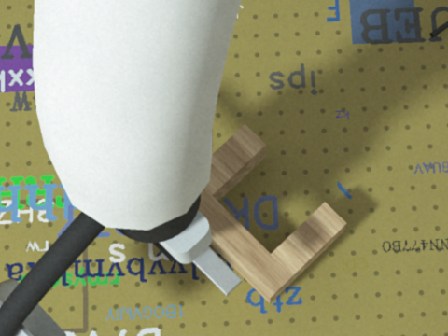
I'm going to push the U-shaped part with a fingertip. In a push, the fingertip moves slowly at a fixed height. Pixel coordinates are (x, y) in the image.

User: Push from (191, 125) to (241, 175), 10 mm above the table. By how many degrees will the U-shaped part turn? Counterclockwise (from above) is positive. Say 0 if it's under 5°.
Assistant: -7
